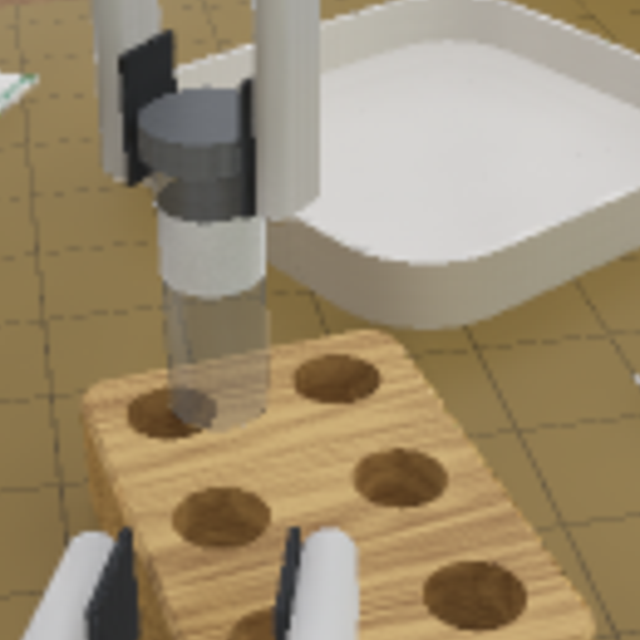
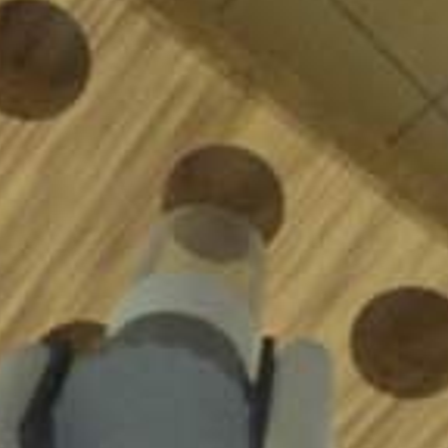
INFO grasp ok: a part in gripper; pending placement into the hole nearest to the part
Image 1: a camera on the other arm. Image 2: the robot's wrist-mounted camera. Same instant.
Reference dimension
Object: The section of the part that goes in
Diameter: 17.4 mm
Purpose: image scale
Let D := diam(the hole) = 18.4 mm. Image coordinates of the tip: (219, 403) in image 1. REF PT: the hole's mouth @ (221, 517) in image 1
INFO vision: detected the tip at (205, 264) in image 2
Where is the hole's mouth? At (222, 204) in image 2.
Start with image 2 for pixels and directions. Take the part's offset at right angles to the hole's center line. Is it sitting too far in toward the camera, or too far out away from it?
Too far out away from it

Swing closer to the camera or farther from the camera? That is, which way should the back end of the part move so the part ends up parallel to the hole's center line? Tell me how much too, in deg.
0°

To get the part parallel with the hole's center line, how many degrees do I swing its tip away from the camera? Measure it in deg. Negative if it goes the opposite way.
0

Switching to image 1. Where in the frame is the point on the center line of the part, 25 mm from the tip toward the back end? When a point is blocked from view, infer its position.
(213, 281)

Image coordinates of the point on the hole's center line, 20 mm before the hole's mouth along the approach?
(217, 429)

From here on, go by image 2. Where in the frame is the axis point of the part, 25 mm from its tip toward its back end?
(185, 332)

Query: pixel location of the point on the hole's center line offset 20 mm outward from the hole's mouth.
(210, 247)

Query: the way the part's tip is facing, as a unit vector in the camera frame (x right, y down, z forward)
[0.08, -0.32, 0.94]

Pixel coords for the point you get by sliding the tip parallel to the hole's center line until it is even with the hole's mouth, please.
(221, 209)

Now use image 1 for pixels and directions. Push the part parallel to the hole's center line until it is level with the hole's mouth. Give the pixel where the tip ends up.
(225, 515)

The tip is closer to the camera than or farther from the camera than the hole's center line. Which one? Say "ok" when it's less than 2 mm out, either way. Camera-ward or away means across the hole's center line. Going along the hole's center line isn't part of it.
ok

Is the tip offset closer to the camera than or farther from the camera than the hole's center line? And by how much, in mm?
0.5 mm farther
